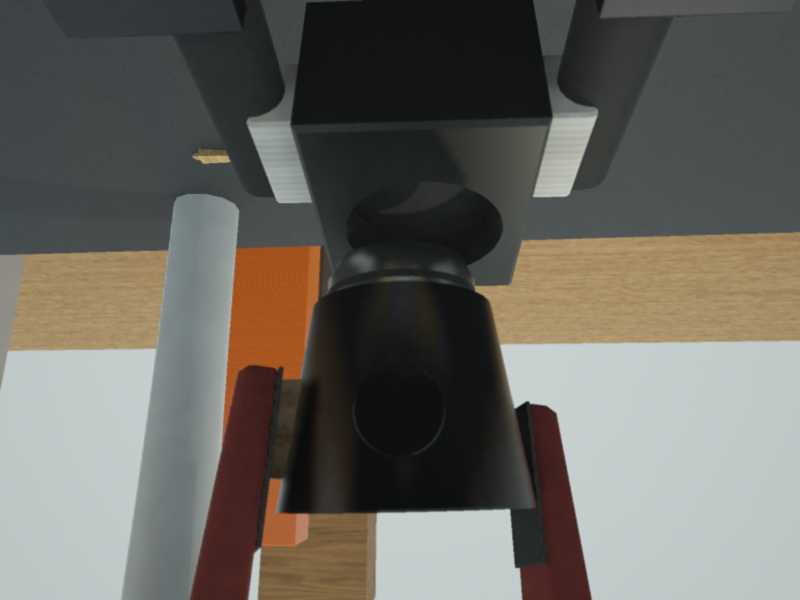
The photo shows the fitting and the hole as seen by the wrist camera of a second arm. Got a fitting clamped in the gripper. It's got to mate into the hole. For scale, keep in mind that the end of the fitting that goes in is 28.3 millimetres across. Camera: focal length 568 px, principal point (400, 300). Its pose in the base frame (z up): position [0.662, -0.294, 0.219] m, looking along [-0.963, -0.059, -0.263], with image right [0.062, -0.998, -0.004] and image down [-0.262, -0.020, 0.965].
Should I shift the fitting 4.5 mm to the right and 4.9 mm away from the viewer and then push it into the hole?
No. That move goes the wrong way. Tilt the fitting's tail end 9.4° toward the viewer, pivoting on its tip. Move the fitting 4.5 mm to the right and 4.9 mm toward the viewer. Then slide it straight in.
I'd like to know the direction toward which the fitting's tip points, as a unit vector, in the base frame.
[-0.07, 0.02, -1.00]
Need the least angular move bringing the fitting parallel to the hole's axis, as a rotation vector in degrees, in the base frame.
[-2, 9, 0]
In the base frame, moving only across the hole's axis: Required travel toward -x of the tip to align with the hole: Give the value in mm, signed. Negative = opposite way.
-5.2
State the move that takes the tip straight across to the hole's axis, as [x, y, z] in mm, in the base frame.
[5.2, -4.1, -1.2]
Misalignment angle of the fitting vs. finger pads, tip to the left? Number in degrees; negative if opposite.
+5.3
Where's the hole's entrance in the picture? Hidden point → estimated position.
(423, 233)
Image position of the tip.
(400, 267)
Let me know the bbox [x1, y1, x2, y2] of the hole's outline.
[345, 181, 503, 273]
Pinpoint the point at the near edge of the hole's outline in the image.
(425, 181)
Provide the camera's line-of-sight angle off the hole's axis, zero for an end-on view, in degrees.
54.7
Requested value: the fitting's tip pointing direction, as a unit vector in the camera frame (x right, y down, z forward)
[-0.02, -0.94, 0.33]
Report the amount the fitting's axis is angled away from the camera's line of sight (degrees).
67.5
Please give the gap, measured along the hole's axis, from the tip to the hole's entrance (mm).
4.5
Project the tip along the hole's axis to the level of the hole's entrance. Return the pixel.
(400, 247)
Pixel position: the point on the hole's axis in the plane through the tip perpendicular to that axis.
(424, 253)
